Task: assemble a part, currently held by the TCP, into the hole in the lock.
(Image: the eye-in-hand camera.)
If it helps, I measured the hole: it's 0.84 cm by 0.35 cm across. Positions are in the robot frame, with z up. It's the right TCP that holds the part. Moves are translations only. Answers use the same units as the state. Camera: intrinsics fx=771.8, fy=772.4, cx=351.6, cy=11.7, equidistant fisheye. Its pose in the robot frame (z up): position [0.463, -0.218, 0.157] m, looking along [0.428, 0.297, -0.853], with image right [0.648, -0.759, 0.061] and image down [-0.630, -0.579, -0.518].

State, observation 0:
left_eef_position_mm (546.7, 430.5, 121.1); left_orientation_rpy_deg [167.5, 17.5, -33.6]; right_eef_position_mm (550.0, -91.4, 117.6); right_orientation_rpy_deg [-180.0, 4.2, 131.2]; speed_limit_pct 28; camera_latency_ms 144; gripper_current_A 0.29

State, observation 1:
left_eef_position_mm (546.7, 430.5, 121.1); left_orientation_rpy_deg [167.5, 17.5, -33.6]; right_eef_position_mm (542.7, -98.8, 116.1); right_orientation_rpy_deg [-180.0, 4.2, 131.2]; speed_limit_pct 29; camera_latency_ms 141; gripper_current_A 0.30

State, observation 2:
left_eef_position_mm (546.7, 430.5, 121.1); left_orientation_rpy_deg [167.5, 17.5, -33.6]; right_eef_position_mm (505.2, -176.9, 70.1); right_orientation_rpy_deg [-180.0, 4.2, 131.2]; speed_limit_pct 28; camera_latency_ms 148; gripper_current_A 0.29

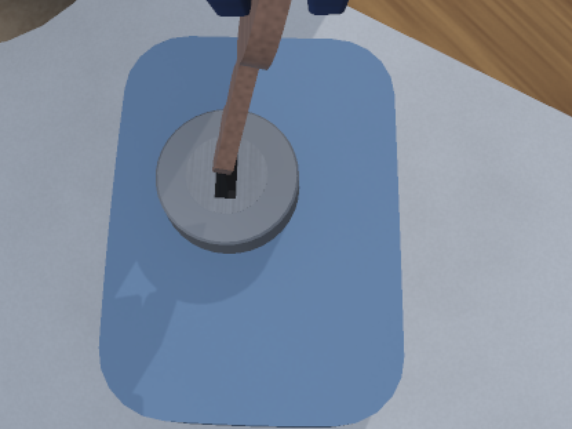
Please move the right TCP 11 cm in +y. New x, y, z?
(505.2, -66.9, 70.1)

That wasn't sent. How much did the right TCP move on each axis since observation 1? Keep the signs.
(-37.5, -78.1, -46.0)

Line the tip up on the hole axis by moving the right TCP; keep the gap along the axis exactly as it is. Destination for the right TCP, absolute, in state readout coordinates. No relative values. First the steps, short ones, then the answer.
Now at (505.2, -176.9, 70.1)
Move by (1.1, 0.8, 0.0)
x: 505.2 + 1.1 = 506.3
y: -176.9 + 0.8 = -176.1
z: 70.1 + 0.0 = 70.1
Final answer: (506.3, -176.1, 70.1)
